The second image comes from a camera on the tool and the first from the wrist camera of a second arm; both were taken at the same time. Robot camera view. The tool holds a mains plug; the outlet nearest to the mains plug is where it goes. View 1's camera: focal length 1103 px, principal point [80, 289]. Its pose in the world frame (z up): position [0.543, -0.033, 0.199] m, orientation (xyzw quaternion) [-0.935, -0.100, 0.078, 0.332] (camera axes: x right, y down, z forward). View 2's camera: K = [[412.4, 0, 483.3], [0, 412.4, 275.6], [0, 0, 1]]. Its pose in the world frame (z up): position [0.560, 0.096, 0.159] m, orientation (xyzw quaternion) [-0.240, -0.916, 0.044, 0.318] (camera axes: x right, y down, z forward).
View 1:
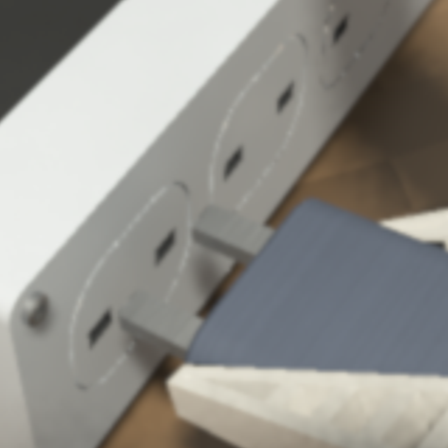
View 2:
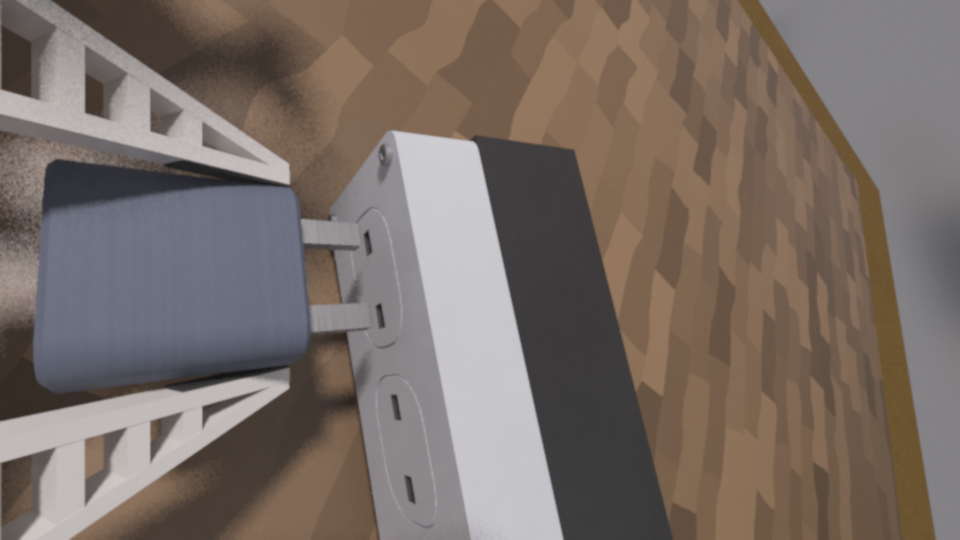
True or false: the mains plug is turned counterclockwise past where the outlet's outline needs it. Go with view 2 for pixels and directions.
True
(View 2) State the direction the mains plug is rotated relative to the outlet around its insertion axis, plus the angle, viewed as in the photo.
counterclockwise, 4.1°
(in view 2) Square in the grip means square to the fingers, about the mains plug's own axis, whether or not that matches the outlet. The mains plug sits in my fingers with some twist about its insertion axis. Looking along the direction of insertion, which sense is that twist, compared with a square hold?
Counterclockwise
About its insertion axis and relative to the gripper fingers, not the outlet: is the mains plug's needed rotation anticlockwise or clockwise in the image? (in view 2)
clockwise
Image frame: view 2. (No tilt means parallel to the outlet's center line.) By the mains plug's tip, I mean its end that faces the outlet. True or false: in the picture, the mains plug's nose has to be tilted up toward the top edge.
True
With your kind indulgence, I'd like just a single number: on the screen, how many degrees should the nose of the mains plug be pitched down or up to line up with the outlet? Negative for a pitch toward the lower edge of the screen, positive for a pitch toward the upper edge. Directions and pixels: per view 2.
+4.6°
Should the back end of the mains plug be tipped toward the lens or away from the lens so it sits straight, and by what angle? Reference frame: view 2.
Away from the lens, 3.2°
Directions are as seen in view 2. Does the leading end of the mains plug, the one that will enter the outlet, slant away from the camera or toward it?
away
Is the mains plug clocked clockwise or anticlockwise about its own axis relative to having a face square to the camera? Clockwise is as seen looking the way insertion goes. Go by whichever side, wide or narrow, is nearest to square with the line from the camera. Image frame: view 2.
Anticlockwise
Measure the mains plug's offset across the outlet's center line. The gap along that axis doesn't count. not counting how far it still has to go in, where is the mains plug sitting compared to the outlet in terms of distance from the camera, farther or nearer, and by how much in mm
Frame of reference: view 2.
nearer, 9.2 mm
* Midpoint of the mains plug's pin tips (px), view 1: [164, 263]
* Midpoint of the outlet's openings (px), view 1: [133, 286]
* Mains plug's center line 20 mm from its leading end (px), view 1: [264, 309]
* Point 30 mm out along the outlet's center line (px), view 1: [282, 355]
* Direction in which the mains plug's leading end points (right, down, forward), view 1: [-0.78, -0.39, 0.49]
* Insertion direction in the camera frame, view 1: [-0.83, -0.39, 0.41]
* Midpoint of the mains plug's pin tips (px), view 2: [363, 276]
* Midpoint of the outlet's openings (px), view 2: [373, 279]
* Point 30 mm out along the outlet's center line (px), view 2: [258, 289]
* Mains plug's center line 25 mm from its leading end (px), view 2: [258, 276]
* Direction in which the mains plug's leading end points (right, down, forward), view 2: [0.77, 0.00, 0.64]
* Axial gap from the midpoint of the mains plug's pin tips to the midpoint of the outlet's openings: 6.4 mm
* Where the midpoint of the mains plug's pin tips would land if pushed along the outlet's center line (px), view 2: [386, 274]
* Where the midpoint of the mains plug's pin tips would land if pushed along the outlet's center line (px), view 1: [133, 250]
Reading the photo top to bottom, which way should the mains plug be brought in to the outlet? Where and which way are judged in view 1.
Toward the bottom
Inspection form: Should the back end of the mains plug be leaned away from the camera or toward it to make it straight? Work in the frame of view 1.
The back end should be leaned 5.6° away from the camera.
